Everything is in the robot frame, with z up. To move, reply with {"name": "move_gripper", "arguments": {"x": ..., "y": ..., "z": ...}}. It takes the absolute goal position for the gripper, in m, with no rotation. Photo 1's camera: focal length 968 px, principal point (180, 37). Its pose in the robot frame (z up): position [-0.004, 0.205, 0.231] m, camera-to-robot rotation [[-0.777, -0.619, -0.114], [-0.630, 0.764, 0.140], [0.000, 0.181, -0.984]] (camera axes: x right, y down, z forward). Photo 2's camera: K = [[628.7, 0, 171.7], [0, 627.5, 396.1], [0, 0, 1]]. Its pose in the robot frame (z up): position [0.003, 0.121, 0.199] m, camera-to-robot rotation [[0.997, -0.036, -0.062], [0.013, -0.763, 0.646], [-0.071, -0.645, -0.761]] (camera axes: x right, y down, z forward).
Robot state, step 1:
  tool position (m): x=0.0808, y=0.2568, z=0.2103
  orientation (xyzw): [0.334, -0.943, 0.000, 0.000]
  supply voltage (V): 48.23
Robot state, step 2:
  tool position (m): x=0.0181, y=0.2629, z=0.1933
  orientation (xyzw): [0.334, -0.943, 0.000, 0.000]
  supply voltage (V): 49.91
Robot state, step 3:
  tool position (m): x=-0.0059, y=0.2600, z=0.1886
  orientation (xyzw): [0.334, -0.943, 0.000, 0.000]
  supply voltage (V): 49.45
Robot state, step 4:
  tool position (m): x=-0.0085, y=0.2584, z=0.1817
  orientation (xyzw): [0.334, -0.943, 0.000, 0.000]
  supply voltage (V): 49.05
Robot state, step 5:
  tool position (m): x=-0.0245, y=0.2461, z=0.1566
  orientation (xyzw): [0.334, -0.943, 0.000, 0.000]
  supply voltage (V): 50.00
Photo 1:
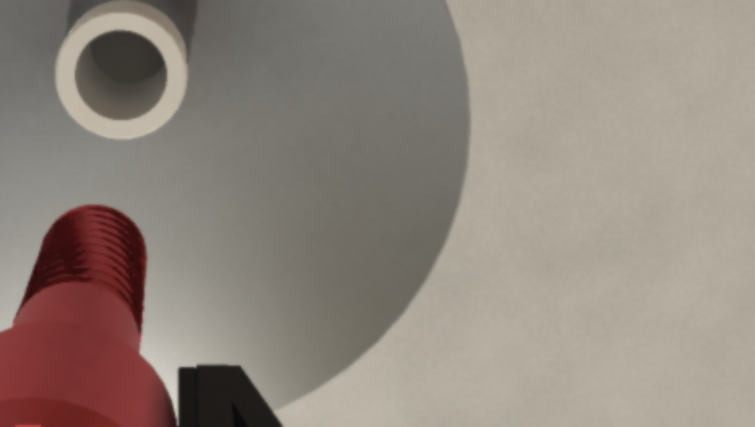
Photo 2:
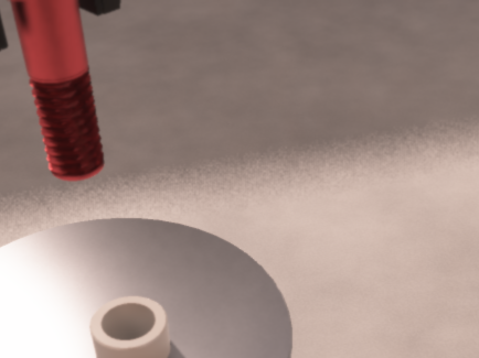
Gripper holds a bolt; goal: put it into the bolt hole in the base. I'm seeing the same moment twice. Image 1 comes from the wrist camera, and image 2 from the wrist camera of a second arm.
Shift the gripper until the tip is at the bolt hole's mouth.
{"name": "move_gripper", "arguments": {"x": -0.0176, "y": 0.2362, "z": 0.1209}}

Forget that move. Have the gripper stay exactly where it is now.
{"name": "move_gripper", "arguments": {"x": -0.0245, "y": 0.2461, "z": 0.1566}}

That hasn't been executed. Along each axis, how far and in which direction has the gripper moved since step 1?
x=-0.1053, y=-0.0107, z=-0.0537

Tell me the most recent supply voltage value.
50.00 V
